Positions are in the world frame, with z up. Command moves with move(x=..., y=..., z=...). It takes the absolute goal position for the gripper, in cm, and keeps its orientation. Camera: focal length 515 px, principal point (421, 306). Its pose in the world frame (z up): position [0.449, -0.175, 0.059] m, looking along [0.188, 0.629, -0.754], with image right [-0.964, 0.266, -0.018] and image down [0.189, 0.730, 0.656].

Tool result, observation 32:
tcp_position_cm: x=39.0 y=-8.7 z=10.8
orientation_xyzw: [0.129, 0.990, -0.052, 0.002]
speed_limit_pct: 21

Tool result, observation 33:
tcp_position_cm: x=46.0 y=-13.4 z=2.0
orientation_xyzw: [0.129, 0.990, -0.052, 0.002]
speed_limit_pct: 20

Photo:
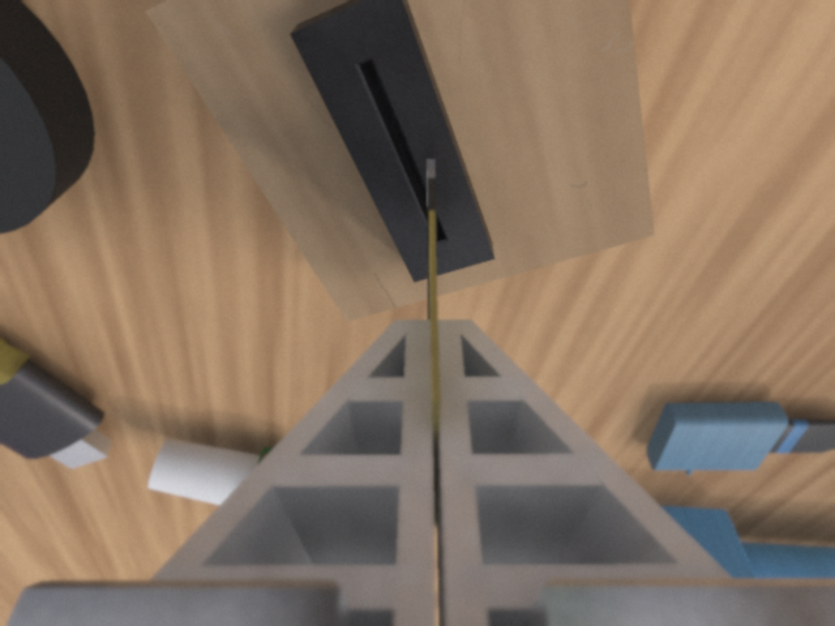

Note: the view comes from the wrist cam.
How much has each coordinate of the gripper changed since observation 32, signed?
x=7.0 y=-4.7 z=-8.8

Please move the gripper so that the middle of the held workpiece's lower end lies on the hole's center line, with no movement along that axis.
move(x=46.0, y=-14.4, z=2.0)
